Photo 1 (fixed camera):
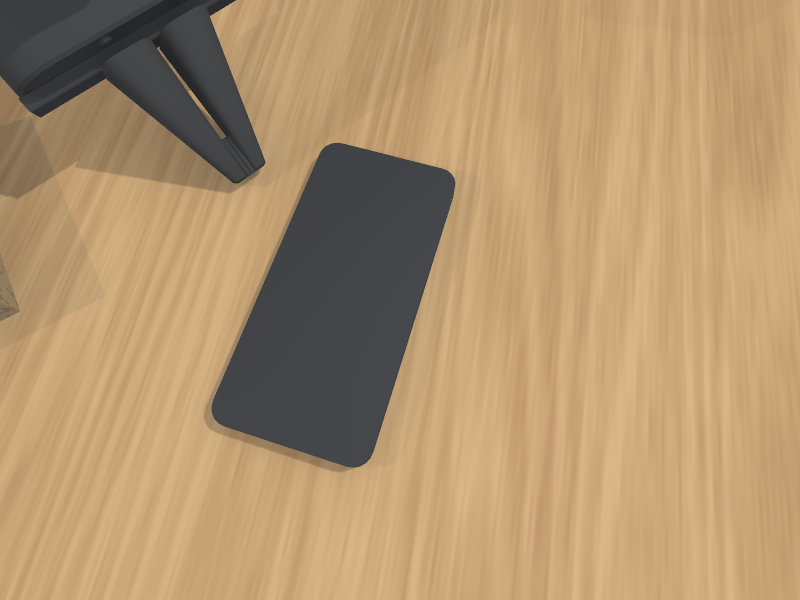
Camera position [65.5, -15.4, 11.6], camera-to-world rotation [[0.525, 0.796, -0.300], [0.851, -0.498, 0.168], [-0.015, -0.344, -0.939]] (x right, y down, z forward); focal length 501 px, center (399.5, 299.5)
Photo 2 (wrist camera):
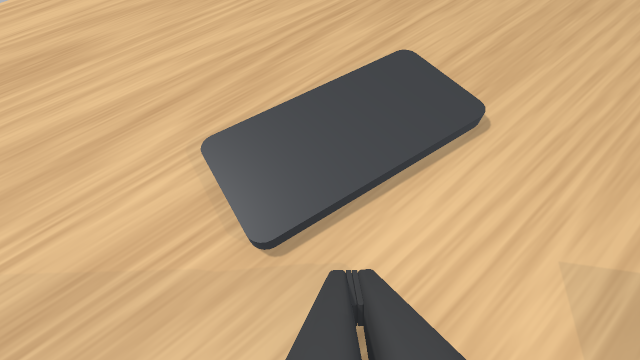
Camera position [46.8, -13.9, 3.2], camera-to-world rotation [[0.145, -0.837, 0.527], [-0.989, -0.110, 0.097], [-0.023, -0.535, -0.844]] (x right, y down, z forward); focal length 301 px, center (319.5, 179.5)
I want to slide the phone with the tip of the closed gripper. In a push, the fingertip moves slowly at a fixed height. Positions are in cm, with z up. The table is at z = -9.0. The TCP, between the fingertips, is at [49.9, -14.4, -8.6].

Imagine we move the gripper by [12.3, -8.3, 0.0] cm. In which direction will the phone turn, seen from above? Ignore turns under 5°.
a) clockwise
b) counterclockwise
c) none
c

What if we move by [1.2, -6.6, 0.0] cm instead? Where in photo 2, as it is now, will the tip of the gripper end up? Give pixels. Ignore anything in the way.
[525, 272]
